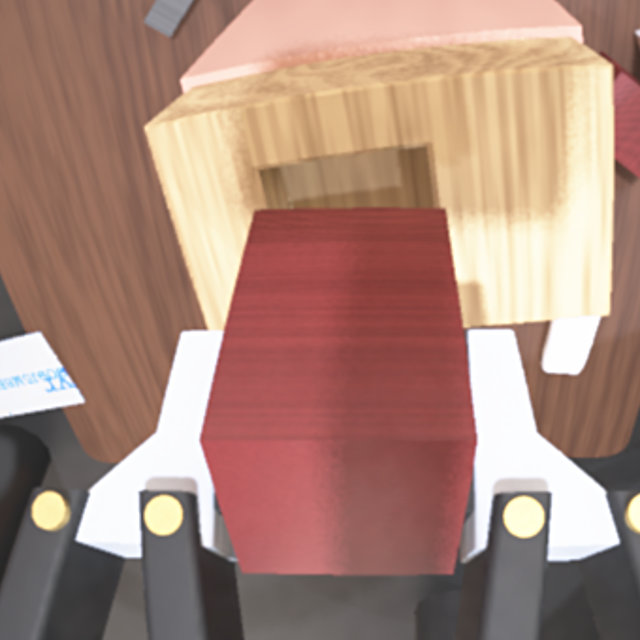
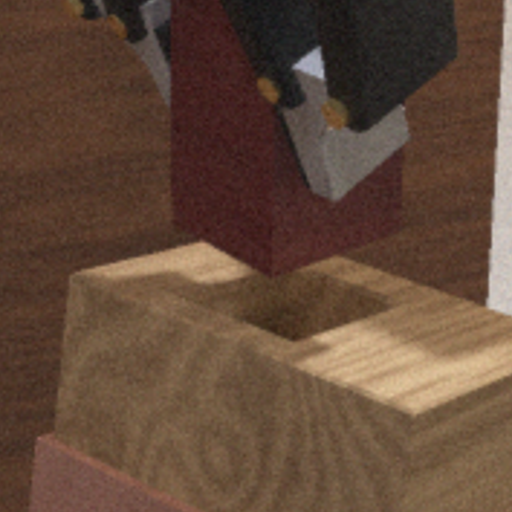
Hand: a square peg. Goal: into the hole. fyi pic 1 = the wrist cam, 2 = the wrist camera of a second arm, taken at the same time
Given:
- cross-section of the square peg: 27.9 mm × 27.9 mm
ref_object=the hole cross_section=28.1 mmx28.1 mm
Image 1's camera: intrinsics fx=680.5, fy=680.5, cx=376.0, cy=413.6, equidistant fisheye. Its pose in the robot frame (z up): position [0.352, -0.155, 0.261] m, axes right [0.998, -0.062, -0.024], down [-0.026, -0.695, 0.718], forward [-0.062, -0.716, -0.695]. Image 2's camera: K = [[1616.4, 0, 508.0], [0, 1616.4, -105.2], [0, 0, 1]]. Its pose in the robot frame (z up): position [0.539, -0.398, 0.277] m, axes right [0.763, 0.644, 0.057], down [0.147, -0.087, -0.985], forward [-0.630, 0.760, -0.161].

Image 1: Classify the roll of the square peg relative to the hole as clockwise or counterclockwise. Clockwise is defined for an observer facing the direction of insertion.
Clockwise
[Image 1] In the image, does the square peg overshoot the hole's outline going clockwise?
Yes.
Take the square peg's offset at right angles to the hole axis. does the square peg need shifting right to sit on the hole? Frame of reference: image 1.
no
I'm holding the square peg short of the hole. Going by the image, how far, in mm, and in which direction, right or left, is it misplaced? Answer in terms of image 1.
0.7 mm, right
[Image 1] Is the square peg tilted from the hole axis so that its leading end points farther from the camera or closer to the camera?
Closer
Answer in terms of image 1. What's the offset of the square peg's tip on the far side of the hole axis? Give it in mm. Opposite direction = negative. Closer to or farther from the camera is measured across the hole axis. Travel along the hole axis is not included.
2.3
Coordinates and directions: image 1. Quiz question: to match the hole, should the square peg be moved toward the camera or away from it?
Toward it
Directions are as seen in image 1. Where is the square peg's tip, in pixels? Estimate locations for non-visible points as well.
(351, 283)
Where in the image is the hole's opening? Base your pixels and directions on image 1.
(354, 234)
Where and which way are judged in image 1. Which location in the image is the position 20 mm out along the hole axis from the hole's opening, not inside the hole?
(345, 292)
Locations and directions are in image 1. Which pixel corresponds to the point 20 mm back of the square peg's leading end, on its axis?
(347, 372)
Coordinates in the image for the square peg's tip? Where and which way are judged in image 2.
(286, 228)
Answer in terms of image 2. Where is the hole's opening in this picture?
(288, 297)
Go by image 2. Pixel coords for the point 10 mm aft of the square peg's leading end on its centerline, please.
(287, 173)
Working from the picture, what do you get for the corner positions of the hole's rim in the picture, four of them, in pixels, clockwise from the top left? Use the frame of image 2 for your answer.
(172, 291), (283, 261), (401, 303), (293, 339)
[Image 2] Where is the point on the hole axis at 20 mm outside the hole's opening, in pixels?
(300, 185)
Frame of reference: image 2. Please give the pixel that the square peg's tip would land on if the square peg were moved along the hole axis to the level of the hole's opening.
(278, 300)
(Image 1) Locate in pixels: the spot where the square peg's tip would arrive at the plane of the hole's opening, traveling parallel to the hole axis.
(356, 247)
